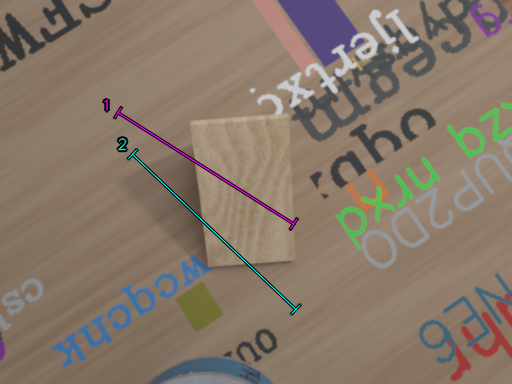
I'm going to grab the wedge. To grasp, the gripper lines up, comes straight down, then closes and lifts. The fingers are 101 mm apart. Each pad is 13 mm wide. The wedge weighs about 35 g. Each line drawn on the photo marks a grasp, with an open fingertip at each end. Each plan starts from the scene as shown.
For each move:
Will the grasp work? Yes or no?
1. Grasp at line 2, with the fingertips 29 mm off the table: No
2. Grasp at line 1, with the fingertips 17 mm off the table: No
